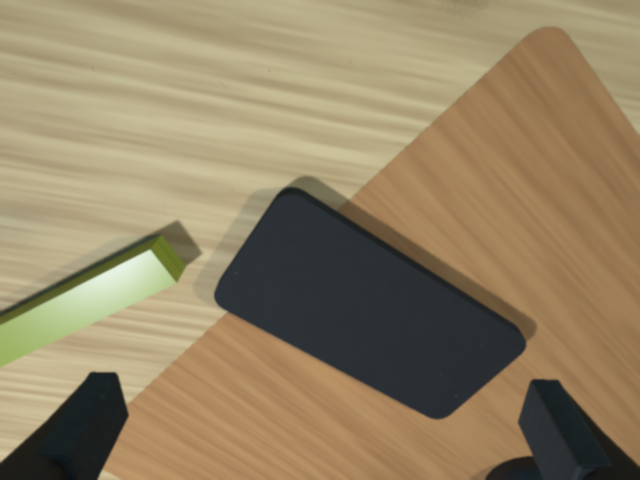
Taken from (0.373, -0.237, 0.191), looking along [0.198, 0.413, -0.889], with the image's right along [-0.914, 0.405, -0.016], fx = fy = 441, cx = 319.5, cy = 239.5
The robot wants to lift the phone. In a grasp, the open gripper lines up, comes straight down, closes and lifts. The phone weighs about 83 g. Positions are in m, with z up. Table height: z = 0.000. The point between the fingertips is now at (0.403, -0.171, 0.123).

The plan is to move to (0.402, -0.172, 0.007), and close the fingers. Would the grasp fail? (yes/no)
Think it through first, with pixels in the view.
Open fingertips: (229, 193) and (420, 195)
Their height above the table: 0.007 m
Way in: clear.
The fingers overlap it by 0.002 m from their tips.
They only catch its edge, so the first finger pushes it aside.
Answer: yes
